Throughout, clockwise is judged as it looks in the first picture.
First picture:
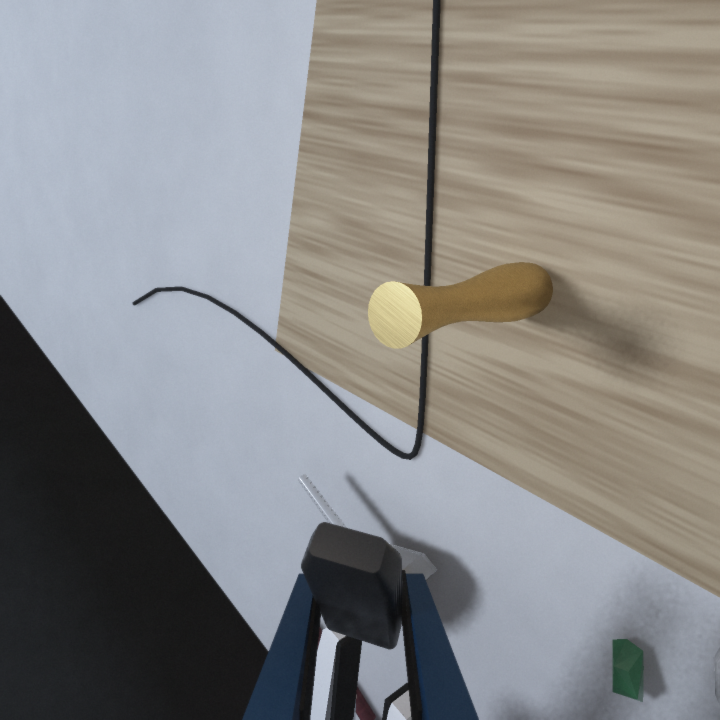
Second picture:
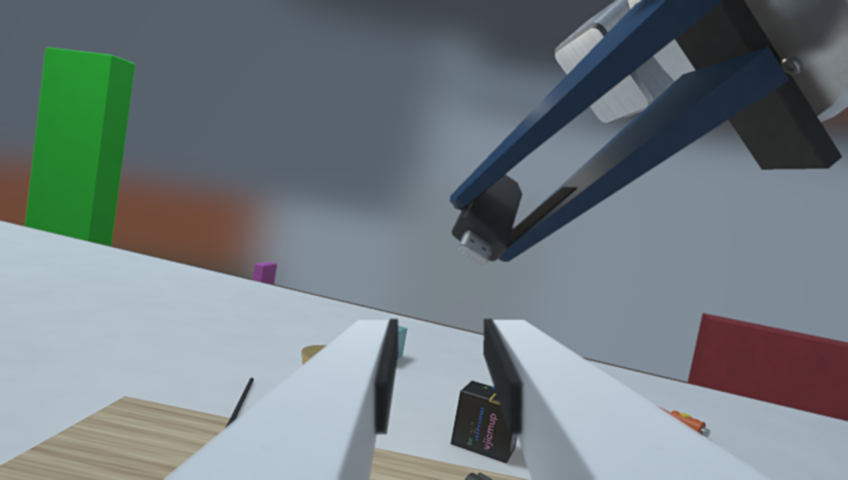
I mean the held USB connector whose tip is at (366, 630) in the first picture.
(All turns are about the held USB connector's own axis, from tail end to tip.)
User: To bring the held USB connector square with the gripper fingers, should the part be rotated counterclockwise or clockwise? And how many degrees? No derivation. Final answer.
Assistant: 17° counterclockwise
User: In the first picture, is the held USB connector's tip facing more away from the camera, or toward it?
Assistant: Away
